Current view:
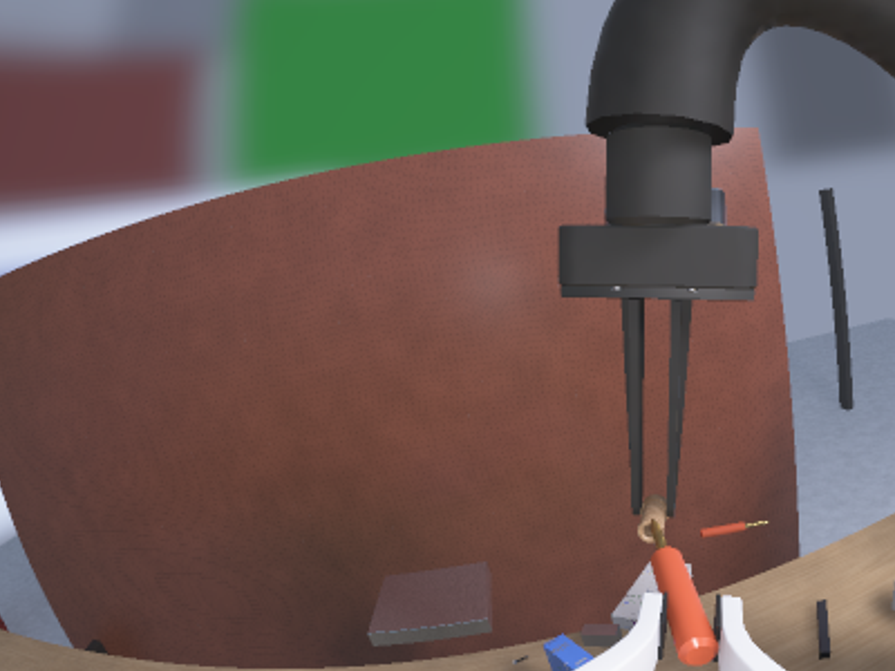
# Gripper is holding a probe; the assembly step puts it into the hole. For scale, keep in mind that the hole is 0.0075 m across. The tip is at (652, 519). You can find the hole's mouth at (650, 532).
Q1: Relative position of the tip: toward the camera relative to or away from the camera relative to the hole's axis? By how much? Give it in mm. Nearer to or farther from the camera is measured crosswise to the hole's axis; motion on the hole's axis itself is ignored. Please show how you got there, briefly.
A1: Tip at (652, 519), hole at (650, 532)
Gap along the axis ≈ 19.2 mm
Pushed straight in, it lands at (656, 502)
Its miss has a component of 30.3 px toward the camera
Scale that way ≈ 1.77 px/mm
Offset = 30.3 / 1.77 = 17.1 mm
Answer: Toward, 17.1 mm
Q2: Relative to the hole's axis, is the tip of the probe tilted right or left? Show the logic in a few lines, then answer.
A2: Tip at (652, 519)
50 mm back along its center line: (673, 580)
If it were straight, that would be at (638, 576)
The difference has a component of 35.0 px right
At about 2.75 px/mm, that's 35.0 / 2.75 = 12.7 mm
Its back end leans asin(12.7 / 50) = 15° that way, so its tip points left
Answer: Left
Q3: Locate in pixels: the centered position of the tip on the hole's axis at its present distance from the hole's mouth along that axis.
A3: (645, 550)
